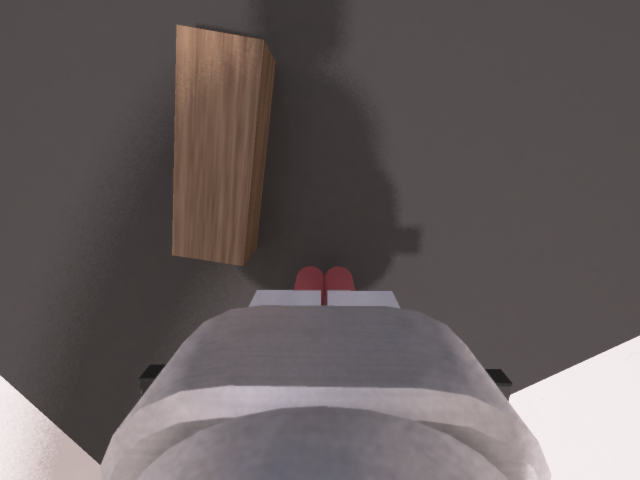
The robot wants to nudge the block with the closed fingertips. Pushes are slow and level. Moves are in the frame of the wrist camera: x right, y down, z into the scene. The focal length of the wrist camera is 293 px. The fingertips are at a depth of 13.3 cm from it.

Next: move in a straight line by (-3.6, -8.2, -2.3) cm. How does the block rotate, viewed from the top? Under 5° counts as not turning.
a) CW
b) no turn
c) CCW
c

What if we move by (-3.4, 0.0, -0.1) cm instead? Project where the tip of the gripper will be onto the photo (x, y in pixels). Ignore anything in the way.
(248, 290)
